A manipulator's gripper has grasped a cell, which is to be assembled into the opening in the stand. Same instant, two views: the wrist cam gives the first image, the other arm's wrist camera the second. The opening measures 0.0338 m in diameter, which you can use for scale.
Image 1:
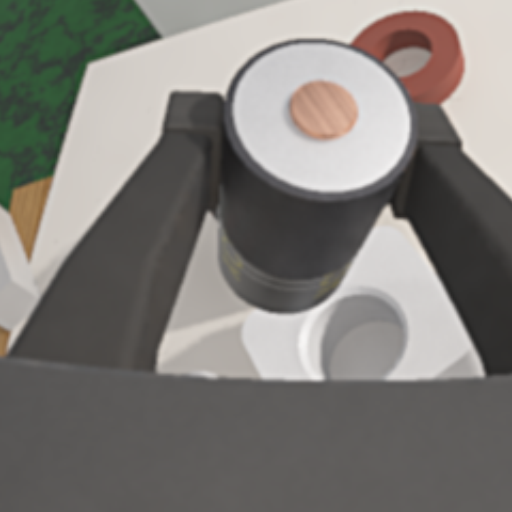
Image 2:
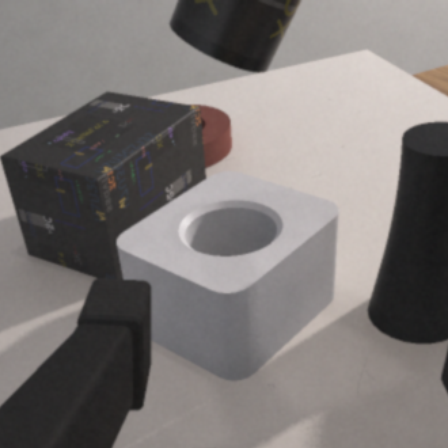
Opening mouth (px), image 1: (352,338)
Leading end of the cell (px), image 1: (283,251)
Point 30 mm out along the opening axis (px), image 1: (325,303)
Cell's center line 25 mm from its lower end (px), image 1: (296,207)
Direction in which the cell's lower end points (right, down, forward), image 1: [0.01, 0.54, 0.84]
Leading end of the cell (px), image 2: (218,46)
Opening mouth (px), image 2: (230,226)
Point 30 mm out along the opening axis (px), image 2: (225,150)
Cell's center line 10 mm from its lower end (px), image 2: (233,14)
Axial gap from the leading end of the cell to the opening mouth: 63.8 mm
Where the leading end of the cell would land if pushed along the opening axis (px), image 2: (230,226)
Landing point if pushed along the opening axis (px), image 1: (352,338)
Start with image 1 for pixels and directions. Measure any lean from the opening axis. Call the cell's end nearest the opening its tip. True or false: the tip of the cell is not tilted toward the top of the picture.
False
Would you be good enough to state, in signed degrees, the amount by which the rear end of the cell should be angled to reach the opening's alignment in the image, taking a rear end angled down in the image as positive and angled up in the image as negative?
-9.2°
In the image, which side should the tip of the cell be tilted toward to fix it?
Right
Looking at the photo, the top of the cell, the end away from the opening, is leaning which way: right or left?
right
